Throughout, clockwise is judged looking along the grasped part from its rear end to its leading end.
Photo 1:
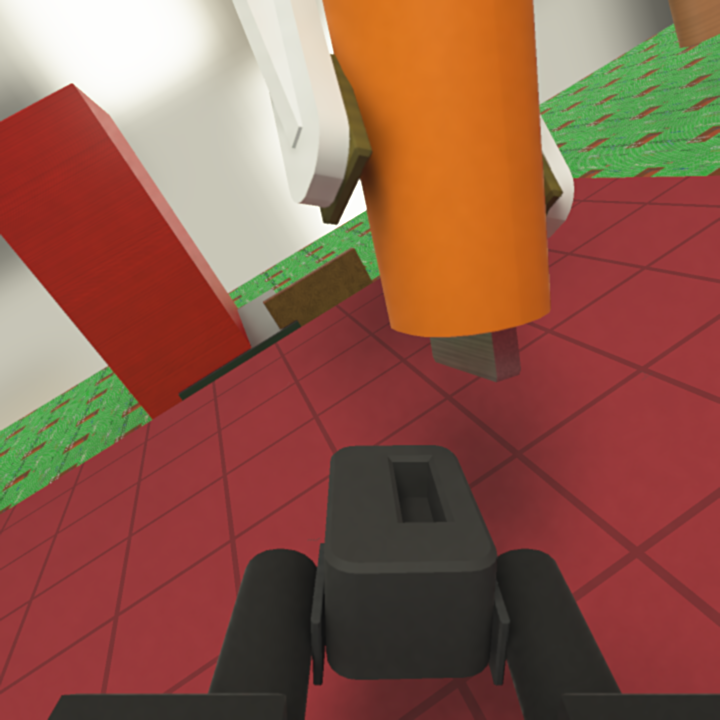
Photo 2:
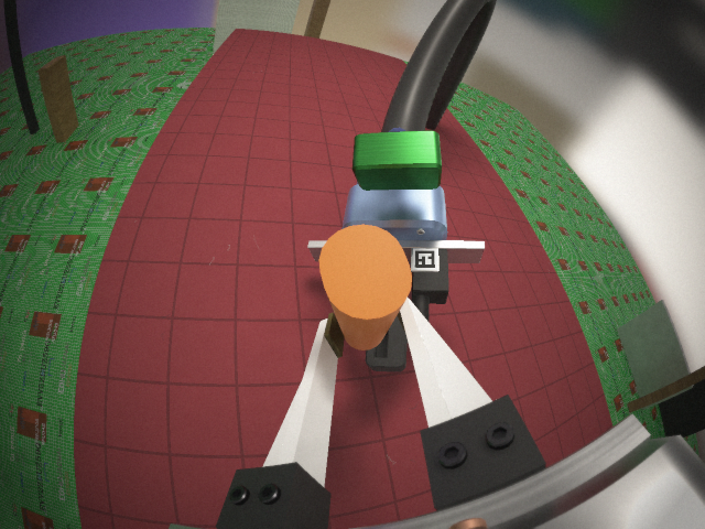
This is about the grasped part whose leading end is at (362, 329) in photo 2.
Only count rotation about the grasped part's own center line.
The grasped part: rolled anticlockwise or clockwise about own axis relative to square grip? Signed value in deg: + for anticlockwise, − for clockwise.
-2
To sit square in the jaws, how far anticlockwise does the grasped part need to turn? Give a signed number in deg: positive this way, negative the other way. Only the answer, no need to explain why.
+2
